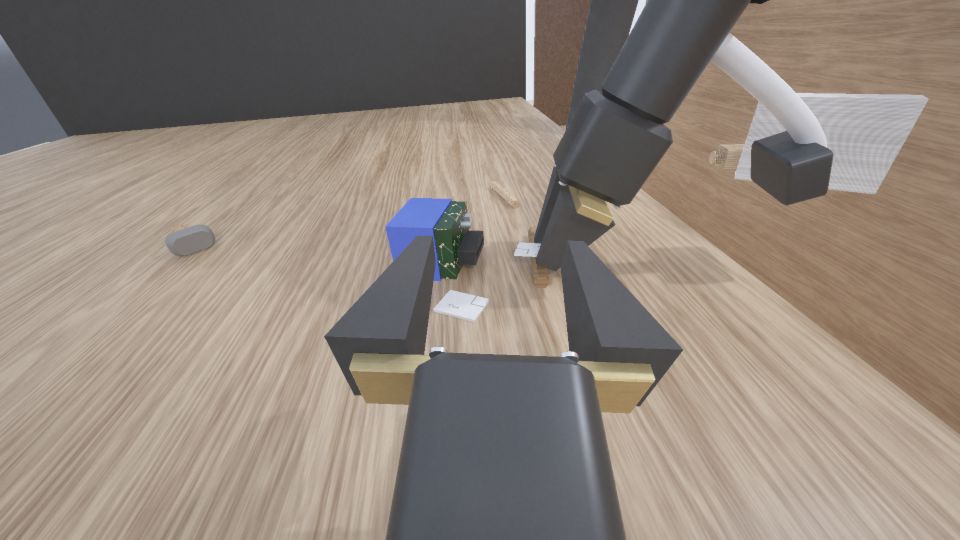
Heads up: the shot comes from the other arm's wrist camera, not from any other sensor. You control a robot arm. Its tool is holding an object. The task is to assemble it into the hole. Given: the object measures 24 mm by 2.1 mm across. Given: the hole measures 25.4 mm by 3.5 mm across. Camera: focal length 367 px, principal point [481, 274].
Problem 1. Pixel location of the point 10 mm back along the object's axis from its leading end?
[529, 249]
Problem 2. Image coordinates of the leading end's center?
[516, 248]
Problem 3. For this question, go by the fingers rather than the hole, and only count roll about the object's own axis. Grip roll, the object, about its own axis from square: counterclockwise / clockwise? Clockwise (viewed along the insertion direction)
Clockwise
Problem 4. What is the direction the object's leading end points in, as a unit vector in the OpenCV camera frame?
[-0.97, -0.06, 0.24]
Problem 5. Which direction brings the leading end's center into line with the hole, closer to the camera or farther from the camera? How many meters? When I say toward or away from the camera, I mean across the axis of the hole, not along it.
Hard to tell from this view: probably between 0.0090 m closer and 0.0080 m farther. I'd look again from closer, or from another side.
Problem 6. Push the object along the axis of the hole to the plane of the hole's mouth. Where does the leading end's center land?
[479, 247]
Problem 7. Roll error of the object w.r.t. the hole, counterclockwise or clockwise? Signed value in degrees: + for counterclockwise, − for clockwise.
-9
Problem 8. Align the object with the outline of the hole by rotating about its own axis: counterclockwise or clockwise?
Counterclockwise
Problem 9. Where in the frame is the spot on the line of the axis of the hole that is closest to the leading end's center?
[516, 249]
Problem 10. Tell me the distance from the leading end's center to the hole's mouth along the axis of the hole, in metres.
0.0295
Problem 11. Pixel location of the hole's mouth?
[479, 247]
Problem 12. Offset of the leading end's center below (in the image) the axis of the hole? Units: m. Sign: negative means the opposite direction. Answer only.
-0.0001
